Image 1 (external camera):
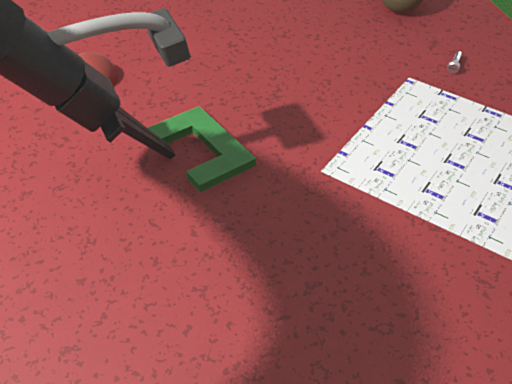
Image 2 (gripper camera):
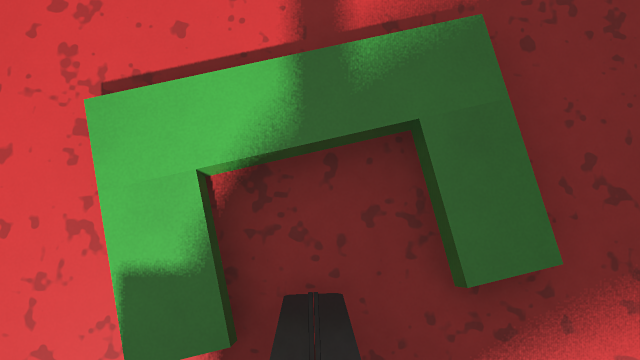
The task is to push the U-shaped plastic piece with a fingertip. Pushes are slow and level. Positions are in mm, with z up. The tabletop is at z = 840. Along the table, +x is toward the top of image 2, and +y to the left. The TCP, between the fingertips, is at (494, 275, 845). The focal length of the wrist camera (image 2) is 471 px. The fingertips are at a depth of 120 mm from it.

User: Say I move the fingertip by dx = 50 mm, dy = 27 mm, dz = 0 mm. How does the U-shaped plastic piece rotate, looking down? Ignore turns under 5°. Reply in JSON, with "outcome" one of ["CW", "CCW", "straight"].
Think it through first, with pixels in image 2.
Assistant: The push goes from (313, 302) to (214, 115).
In image 2, it goes mostly up.
The center of mass is at (311, 159).
The push's line passes left of the center of mass.
Pushing up, left of the center of mass, turns it clockwise.
Answer: {"outcome": "CW"}

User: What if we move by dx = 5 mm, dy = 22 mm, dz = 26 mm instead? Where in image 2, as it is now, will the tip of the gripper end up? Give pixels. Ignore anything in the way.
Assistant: (202, 285)

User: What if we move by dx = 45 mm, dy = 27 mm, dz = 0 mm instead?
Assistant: (213, 132)
